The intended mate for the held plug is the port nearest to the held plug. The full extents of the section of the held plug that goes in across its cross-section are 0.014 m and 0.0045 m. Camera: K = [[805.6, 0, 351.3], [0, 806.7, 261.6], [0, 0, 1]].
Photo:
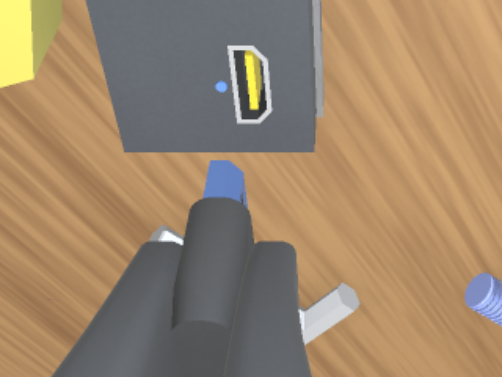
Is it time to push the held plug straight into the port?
Not yet. Move the held plug 2 mm farther from the camera. Then push it straight in.
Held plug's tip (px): (231, 196)
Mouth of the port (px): (251, 85)
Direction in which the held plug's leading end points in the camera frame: [0.00, -0.72, 0.69]
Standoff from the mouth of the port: 32 mm
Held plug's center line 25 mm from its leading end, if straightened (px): (210, 328)
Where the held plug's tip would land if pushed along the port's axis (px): (250, 75)
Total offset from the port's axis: 2 mm
